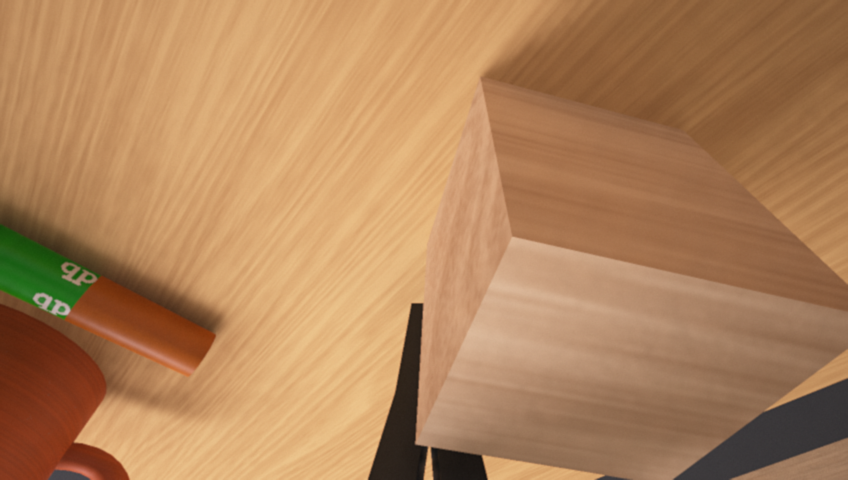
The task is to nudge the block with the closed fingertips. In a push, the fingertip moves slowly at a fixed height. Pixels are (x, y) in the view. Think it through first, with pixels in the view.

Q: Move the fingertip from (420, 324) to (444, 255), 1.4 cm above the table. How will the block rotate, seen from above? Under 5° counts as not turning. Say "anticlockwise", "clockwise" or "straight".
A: Center of mass: (566, 267)
Looking along the push, its line passes 2.2 cm left of the center of mass.
Pushing on the left turns it clockwise.
Answer: clockwise
